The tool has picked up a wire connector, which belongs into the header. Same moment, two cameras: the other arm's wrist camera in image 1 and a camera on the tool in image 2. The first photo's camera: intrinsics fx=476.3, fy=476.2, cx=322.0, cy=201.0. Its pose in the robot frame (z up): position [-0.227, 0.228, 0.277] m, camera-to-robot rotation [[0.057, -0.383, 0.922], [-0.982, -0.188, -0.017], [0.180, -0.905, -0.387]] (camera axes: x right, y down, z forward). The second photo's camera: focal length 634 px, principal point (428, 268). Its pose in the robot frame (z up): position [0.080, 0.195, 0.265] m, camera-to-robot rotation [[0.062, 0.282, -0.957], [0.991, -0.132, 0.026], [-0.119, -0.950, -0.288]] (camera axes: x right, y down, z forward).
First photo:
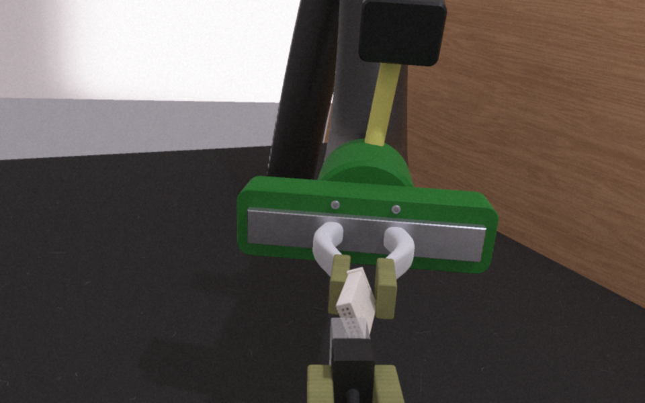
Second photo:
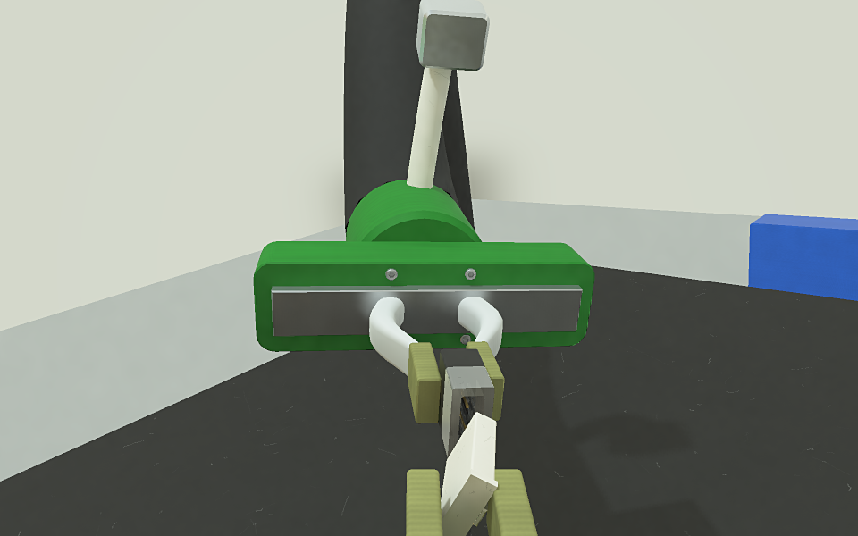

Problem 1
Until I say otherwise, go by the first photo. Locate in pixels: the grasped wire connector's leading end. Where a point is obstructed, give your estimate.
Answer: (351, 325)
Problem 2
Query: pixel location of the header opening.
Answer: (347, 348)
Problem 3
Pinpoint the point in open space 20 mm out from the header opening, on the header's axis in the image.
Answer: (343, 317)
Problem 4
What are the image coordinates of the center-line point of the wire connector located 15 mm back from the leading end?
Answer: (357, 305)
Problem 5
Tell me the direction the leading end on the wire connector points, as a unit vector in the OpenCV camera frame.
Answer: [-0.23, 0.31, -0.92]
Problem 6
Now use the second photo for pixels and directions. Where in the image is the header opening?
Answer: (470, 424)
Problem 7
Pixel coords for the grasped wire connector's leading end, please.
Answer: (471, 441)
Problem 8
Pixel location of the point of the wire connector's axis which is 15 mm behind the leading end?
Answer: (467, 475)
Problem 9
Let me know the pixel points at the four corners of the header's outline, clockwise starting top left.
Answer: (461, 396), (484, 395), (479, 451), (457, 452)
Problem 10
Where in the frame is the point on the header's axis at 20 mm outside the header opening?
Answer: (485, 467)
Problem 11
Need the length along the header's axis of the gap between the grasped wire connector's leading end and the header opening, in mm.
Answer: 11
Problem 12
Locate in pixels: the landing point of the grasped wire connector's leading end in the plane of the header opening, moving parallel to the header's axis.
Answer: (463, 418)
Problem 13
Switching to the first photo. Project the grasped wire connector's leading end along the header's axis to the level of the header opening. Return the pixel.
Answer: (354, 342)
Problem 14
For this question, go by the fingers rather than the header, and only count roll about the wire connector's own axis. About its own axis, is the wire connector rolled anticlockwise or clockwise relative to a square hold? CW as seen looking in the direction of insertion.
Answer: clockwise
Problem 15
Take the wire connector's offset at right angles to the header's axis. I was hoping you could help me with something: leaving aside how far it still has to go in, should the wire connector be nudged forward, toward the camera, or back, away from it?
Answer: back
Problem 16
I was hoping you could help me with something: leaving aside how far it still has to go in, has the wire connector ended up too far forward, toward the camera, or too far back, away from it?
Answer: forward
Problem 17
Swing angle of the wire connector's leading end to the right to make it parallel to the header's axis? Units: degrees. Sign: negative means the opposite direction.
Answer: 14.5
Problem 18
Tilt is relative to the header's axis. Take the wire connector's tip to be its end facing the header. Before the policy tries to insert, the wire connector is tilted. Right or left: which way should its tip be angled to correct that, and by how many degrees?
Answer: Right, 14.5 degrees
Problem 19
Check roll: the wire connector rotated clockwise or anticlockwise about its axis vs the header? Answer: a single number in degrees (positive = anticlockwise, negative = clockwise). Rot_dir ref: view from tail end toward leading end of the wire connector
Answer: -22.7
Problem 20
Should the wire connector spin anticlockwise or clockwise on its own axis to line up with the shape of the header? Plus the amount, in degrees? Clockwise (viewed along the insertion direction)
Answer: 22.7 degrees anticlockwise
